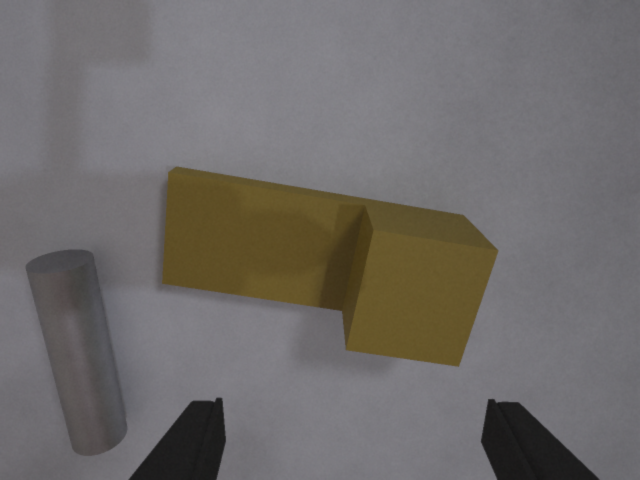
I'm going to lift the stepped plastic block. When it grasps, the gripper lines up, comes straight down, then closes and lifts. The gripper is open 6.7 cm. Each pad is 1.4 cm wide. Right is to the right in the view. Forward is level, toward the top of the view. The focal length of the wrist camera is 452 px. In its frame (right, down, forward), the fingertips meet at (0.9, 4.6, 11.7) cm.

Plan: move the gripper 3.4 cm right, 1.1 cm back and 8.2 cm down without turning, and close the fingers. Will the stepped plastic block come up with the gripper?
No.

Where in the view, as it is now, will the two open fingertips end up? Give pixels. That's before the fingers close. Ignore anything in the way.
(339, 302) and (493, 303)

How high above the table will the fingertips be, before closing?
5.1 cm
